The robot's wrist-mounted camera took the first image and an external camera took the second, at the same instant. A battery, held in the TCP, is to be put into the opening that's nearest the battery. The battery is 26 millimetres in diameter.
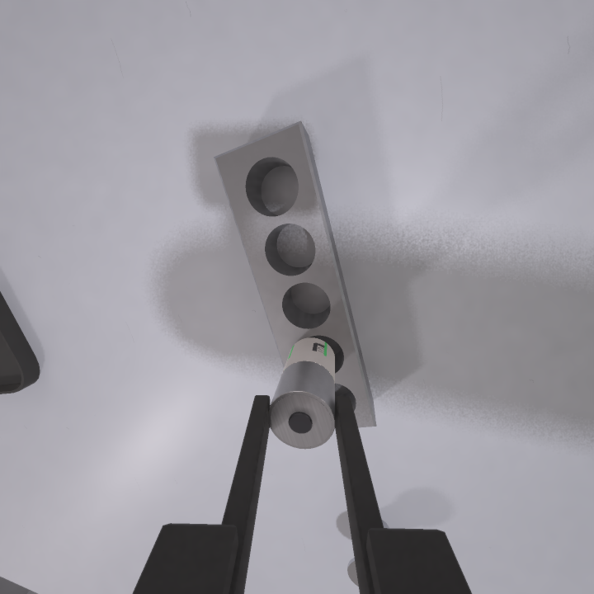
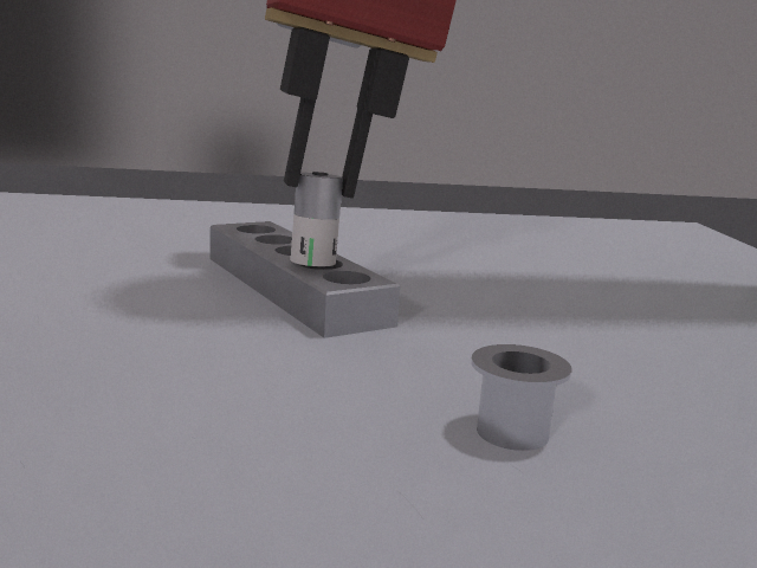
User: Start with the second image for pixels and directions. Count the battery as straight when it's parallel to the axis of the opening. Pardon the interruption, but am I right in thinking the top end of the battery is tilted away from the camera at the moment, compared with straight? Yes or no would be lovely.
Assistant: Yes
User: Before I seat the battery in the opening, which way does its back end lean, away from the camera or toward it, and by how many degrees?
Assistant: Away from the camera, by 4 degrees.
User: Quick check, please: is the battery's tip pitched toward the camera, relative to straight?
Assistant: Yes
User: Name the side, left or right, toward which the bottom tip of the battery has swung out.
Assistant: left
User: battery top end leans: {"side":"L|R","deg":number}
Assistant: {"side":"R","deg":2}
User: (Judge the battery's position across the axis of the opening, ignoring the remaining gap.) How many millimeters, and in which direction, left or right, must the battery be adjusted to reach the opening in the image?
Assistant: 4 mm, right
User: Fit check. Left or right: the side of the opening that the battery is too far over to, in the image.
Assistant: Left
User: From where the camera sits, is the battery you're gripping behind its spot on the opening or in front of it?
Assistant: In front
